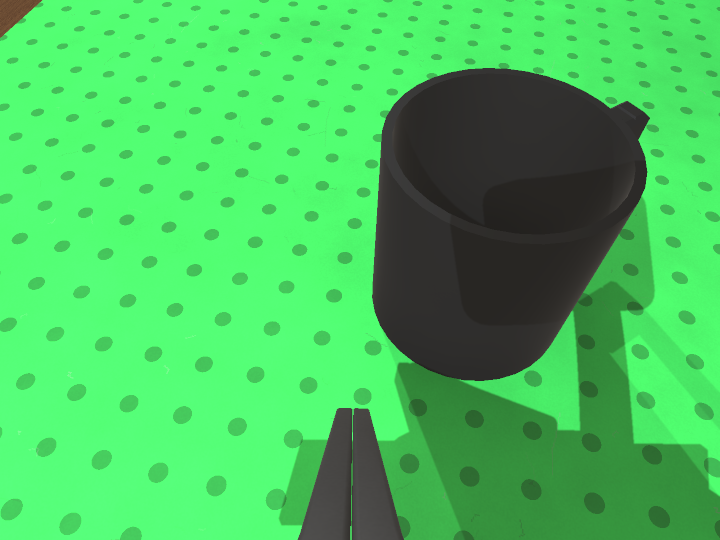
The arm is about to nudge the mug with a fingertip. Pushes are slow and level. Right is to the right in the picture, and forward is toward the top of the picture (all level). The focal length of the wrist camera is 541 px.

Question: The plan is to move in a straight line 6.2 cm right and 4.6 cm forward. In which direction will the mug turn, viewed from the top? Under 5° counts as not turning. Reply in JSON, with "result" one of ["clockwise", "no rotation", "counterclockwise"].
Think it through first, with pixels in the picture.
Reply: The push goes from (352, 416) to (543, 281).
In the picture, it goes mostly right.
The center of mass is at (492, 237). Projected to the push's height, it's at (504, 199).
The push's line passes below the center of mass.
Pushing right, below the center of mass, turns it counterclockwise.
Answer: {"result": "counterclockwise"}

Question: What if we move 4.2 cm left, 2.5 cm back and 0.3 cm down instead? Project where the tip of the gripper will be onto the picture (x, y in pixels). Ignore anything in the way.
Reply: (184, 517)
